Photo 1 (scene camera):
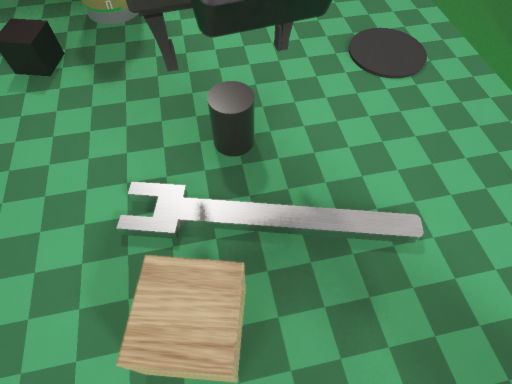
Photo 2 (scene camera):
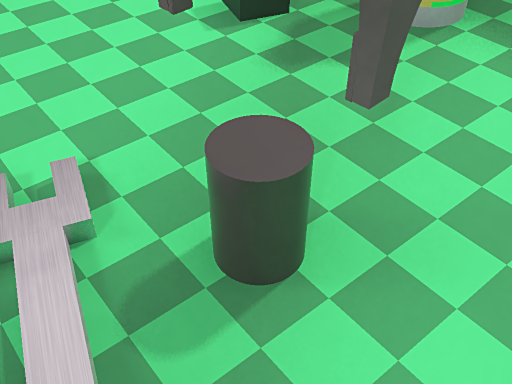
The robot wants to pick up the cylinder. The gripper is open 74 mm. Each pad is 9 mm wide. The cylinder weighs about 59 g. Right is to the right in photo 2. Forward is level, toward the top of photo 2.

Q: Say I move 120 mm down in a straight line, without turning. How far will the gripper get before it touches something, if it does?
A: About 83 mm
